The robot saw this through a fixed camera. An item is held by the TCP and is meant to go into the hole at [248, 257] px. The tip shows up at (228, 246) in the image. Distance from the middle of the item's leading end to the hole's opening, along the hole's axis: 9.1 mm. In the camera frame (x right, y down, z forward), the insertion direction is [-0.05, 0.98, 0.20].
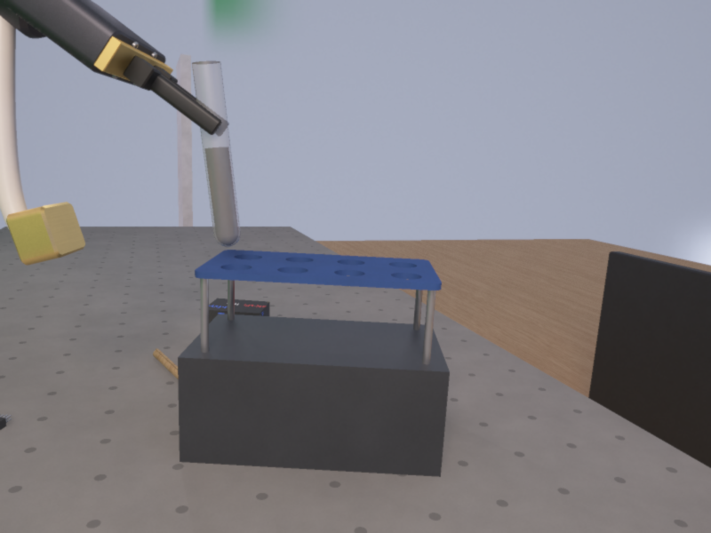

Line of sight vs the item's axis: 78°
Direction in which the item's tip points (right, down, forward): [0.06, 0.96, 0.26]
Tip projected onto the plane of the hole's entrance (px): (228, 259)
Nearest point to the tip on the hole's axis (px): (248, 243)

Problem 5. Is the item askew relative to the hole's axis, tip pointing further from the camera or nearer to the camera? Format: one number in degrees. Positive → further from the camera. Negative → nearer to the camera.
2

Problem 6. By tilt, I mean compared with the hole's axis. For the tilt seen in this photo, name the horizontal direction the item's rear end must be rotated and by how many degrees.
Right, 7°

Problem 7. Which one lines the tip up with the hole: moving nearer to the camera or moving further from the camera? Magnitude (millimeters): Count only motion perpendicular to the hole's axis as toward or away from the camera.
Hard to tell from this view: probably between 1.0 mm further and 17.0 mm further. I'd look again from closer, or from another side.
